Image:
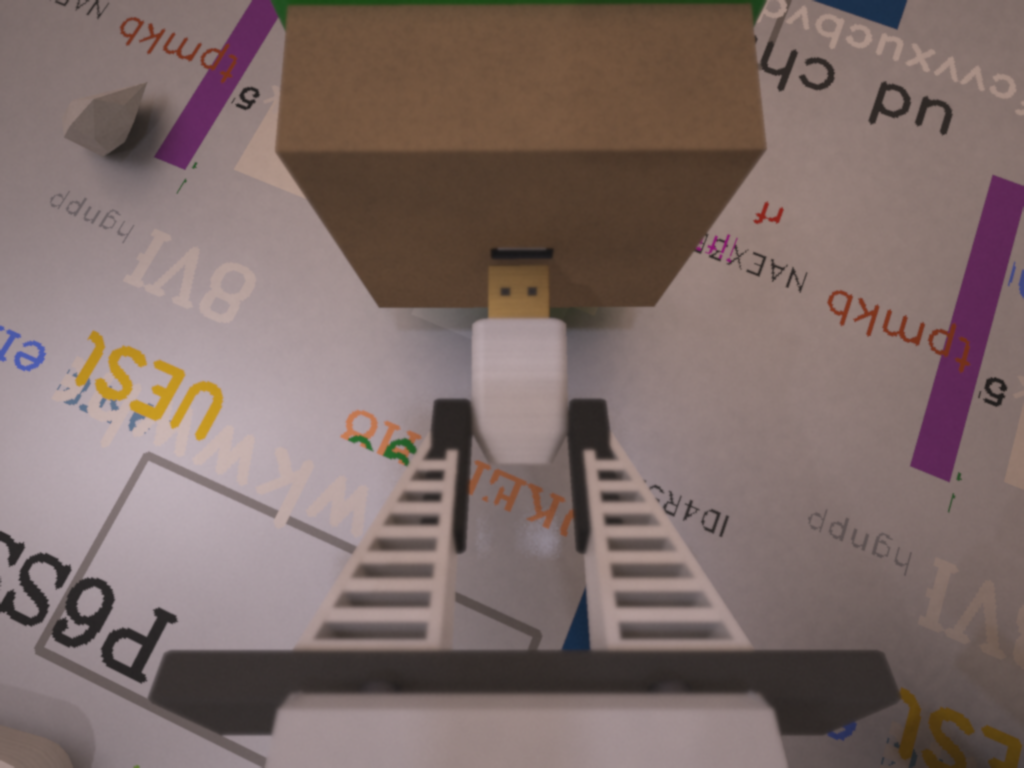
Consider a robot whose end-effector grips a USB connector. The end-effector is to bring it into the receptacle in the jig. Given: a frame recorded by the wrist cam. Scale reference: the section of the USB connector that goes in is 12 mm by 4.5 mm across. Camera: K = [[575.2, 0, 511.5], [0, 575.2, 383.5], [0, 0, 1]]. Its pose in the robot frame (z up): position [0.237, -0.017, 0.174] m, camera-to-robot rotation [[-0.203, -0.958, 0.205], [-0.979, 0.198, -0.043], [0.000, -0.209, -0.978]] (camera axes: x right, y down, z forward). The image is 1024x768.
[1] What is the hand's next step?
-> Move the USB connector 0.7 mm right and 1.3 mm closer to the camera. Then guide it straight in.
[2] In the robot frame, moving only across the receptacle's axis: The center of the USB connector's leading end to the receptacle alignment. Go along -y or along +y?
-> -y
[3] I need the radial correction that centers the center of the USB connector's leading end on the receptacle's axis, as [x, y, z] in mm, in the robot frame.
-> [-0.1, -0.7, 1.3]
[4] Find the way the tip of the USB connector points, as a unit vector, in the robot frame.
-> [0.98, -0.20, 0.00]
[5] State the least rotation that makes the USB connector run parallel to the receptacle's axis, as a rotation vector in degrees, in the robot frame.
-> [0, 0, 0]
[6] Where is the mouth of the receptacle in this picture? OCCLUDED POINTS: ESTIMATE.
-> (522, 253)
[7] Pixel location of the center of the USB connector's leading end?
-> (518, 269)
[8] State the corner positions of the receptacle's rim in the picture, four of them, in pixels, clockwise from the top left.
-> (490, 248), (554, 247), (552, 259), (491, 259)
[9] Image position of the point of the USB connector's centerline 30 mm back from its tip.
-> (519, 414)
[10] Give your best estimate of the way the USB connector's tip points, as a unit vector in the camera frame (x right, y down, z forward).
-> [-0.01, -0.98, 0.21]
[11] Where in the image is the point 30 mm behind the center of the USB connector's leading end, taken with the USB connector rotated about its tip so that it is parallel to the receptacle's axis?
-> (519, 414)
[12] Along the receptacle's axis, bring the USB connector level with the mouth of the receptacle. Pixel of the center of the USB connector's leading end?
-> (518, 256)
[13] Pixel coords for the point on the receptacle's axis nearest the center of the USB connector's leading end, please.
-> (522, 266)
